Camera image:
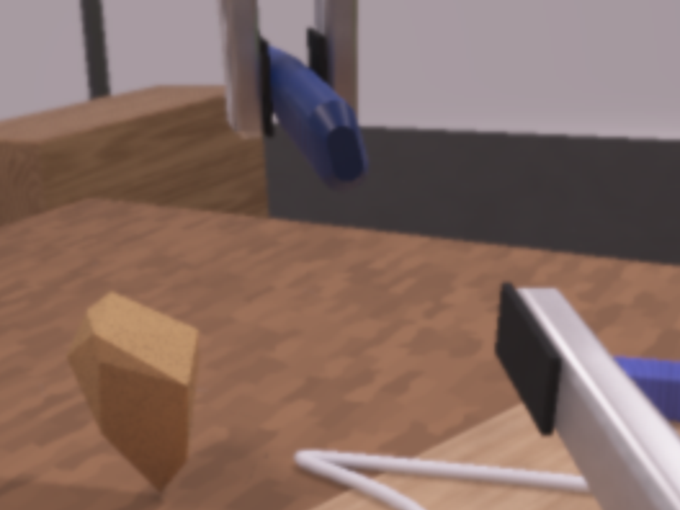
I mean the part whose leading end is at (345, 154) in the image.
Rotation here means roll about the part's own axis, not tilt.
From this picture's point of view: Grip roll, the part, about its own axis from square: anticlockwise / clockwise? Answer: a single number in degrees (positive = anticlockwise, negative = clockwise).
+12

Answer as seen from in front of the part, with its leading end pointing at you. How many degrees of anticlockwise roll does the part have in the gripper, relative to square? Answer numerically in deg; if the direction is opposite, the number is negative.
+12

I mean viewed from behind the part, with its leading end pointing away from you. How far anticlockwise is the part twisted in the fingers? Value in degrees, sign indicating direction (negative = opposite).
-12

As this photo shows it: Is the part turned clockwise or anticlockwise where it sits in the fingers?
Anticlockwise
